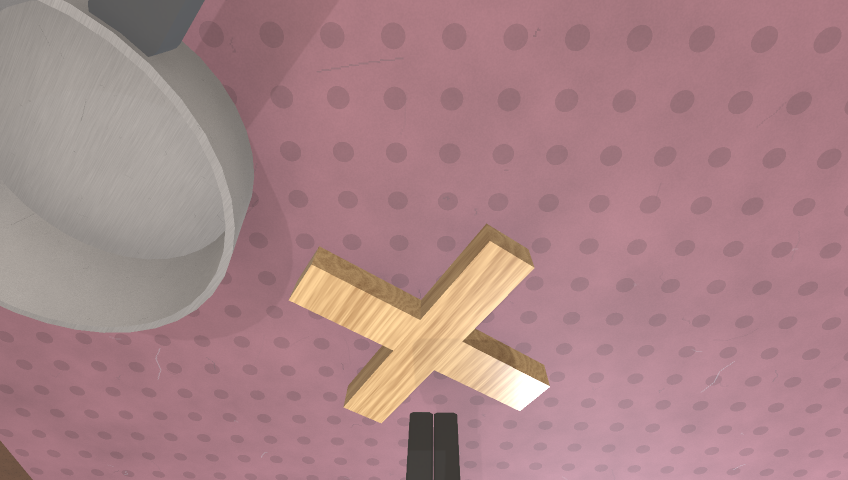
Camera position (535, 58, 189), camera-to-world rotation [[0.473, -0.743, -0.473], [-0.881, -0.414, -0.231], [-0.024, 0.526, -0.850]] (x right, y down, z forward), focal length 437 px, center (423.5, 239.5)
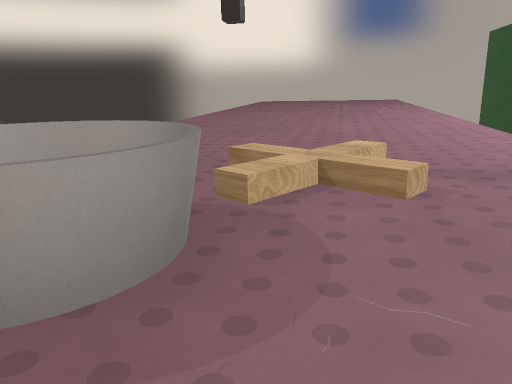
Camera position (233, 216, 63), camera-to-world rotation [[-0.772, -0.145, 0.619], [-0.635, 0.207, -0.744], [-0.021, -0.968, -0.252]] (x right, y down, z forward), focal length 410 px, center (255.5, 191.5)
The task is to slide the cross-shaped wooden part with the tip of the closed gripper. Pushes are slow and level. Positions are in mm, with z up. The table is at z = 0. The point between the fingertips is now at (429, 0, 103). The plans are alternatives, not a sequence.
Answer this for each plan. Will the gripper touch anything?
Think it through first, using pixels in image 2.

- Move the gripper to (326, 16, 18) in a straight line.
Path of the gripper's tip: (233, 22) to (362, 170)
Height above the table: 103 mm to 18 mm
Nothing is in the way.
Answer: No

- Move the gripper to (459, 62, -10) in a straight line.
Path of the gripper's tip: (233, 22) to (143, 200)
Height above the table: 103 mm to -10 mm
After 122 mm, a finger hits the table at (161, 183).
Answer: Yes

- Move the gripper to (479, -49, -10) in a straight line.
Path of the gripper's tip: (233, 22) to (234, 168)
Height above the table: 103 mm to -10 mm
After 122 mm, a finger hits the table at (241, 158).
Answer: Yes

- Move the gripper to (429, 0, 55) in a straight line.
Path of the gripper's tip: (233, 22) to (235, 96)
Height above the table: 103 mm to 55 mm
Nothing is in the way.
Answer: No
